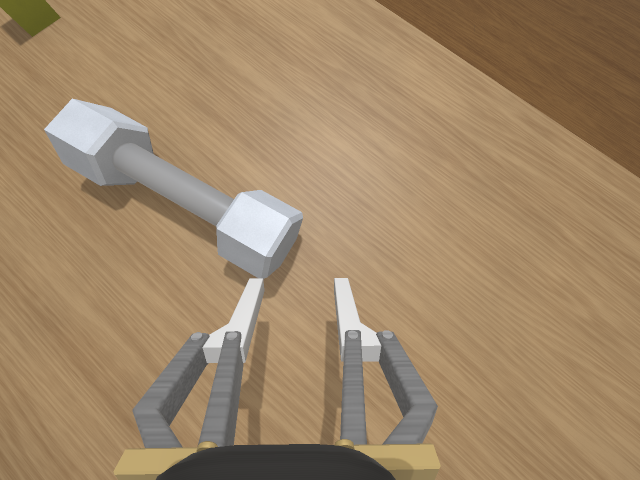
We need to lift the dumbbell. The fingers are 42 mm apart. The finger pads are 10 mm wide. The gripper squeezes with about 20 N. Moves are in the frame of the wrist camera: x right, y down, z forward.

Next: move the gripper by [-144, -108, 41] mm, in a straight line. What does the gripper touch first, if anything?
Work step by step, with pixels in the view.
Path of the gripper's tip: [299, 284] to [112, 131]
Height above the table: 52 mm to 33 mm
After 45 mm, a finger hits the dumbbell at [279, 243].
Answer: The dumbbell

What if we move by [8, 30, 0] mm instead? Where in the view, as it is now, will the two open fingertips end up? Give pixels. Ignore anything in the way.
[278, 335] and [348, 334]
